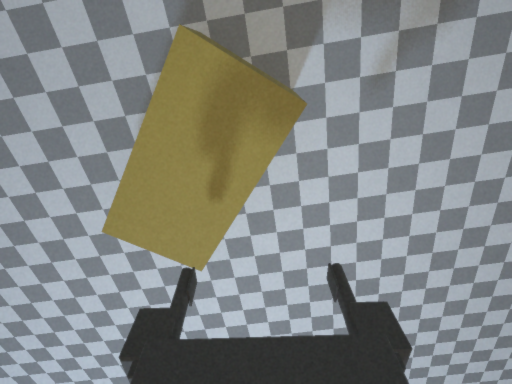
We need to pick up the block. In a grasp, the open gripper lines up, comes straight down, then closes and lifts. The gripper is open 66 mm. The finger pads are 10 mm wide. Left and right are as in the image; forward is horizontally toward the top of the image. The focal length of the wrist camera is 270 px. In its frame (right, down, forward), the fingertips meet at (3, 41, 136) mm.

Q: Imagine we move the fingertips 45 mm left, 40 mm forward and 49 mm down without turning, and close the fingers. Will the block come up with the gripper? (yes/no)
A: no
